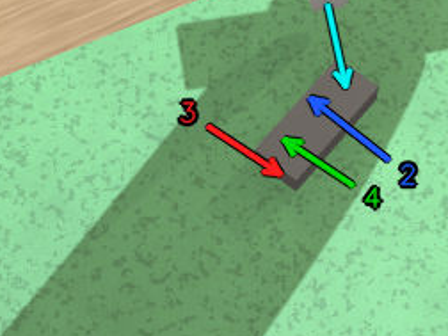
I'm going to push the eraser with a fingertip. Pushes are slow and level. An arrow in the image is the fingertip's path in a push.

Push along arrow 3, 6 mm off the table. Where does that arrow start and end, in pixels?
From (208, 126) to (279, 173)

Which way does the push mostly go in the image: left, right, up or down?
right

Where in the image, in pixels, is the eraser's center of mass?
(317, 123)

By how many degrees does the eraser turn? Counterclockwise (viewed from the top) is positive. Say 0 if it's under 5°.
29
